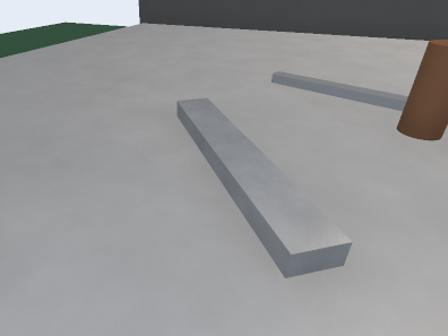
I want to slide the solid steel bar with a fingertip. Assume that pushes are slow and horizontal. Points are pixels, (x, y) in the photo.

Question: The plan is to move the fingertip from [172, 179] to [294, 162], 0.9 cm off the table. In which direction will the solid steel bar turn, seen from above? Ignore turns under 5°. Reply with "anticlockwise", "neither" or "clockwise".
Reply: anticlockwise
